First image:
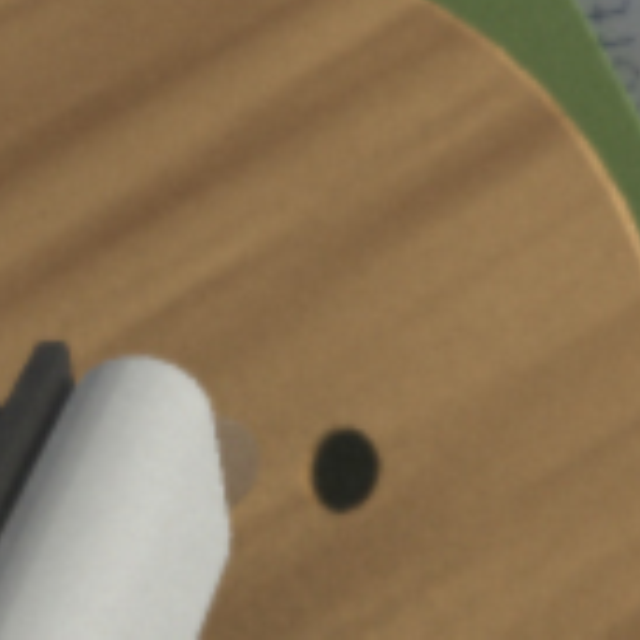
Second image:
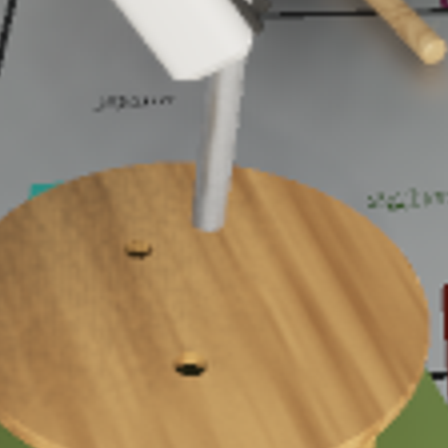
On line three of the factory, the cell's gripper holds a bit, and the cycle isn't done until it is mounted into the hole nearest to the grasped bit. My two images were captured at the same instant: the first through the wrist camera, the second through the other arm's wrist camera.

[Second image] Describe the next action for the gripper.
It's lined up and straight, so push it straight in.
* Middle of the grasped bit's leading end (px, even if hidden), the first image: [219, 465]
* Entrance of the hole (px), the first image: [340, 470]
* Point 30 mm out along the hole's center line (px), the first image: [200, 464]
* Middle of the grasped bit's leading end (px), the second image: [207, 222]
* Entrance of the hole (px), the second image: [190, 364]
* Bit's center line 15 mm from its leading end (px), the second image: [217, 135]
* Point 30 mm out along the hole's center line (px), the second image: [209, 202]
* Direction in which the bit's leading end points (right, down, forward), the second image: [-0.21, 0.84, 0.51]
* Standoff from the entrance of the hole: 26 mm
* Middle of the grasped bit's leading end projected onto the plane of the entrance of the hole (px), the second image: [190, 364]
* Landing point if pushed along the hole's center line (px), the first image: [340, 470]
